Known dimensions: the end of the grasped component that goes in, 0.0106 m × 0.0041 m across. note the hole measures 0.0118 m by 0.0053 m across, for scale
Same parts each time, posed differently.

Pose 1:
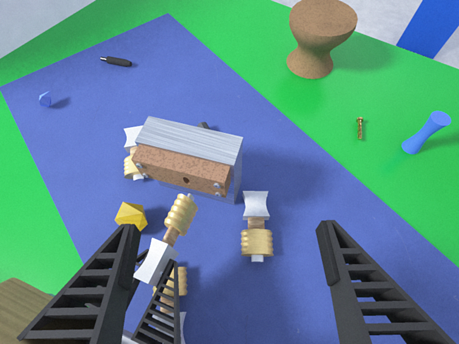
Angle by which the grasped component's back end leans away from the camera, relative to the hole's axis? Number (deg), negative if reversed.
2
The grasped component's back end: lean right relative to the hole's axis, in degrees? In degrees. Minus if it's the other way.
-5
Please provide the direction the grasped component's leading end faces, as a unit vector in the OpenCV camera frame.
[0.37, -0.82, 0.43]

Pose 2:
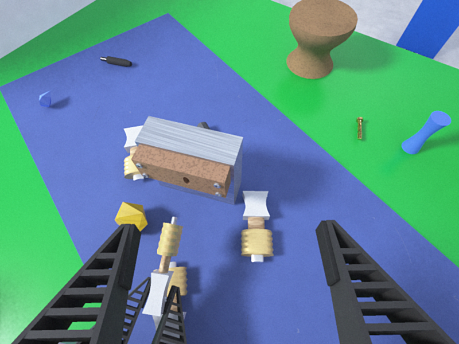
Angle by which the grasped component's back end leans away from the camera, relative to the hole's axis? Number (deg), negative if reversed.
11
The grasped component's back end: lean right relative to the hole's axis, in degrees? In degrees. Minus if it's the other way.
10
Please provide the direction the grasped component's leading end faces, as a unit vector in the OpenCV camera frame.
[0.16, -0.95, 0.25]

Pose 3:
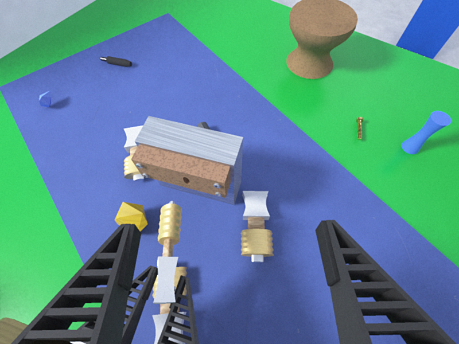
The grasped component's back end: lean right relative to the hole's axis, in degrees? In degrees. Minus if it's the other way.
17
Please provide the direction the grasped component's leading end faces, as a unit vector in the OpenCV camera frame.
[-0.02, -0.88, 0.47]

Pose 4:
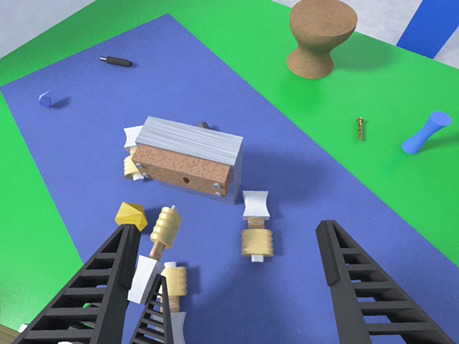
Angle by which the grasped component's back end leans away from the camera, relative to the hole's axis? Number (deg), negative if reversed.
0
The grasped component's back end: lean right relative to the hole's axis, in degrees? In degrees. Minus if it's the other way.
0
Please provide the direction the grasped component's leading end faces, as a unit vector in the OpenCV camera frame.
[0.28, -0.85, 0.45]

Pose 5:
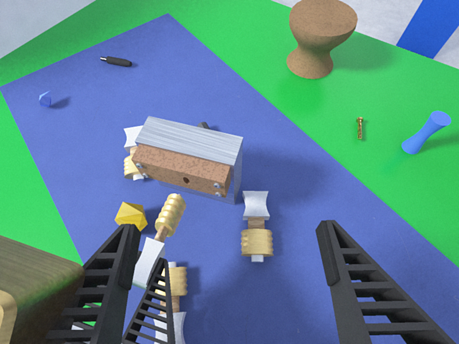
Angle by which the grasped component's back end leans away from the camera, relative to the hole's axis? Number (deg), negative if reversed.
-7
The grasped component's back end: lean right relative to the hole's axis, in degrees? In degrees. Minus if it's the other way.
-3
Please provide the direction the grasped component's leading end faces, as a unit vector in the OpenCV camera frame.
[0.28, -0.77, 0.57]

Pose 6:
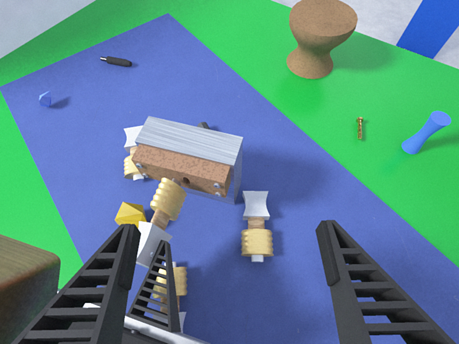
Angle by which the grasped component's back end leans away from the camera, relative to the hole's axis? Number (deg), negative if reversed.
-1
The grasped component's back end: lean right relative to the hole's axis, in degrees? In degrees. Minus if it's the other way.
0
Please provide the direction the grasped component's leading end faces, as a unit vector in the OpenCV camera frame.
[0.28, -0.84, 0.46]

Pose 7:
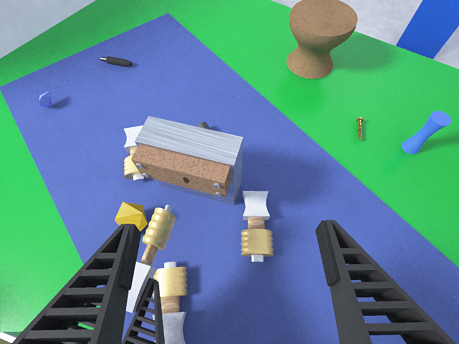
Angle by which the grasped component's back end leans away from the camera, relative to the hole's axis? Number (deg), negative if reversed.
3
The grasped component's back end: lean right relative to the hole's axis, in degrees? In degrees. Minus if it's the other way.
1
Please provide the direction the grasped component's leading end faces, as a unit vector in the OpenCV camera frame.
[0.28, -0.87, 0.41]
